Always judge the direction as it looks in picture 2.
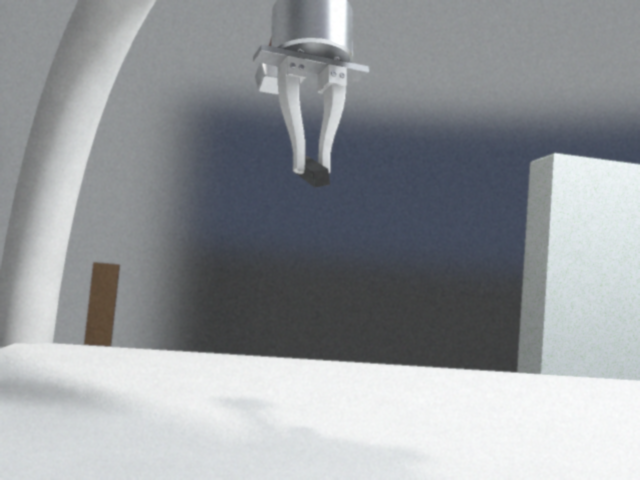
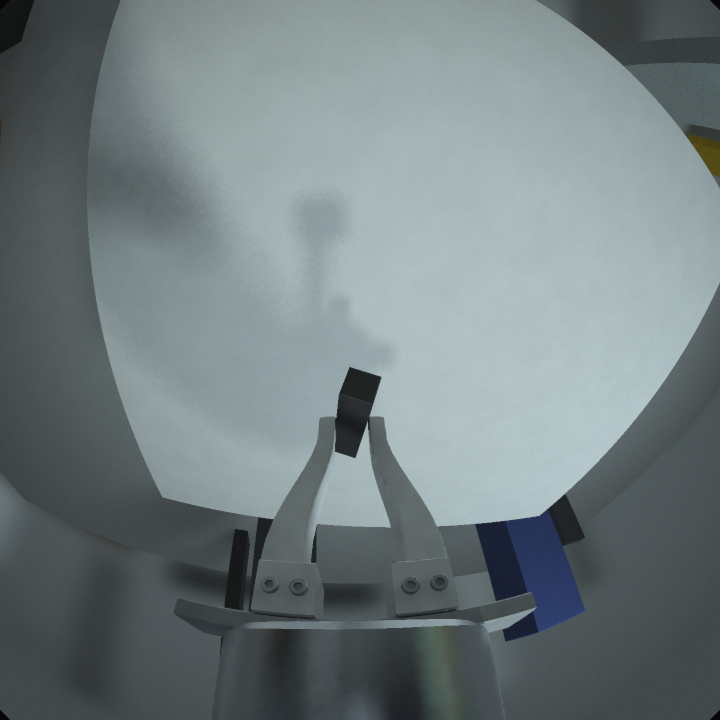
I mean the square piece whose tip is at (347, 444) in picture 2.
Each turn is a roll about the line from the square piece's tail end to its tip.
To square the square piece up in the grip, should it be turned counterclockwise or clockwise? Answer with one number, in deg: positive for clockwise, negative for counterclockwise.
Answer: -18
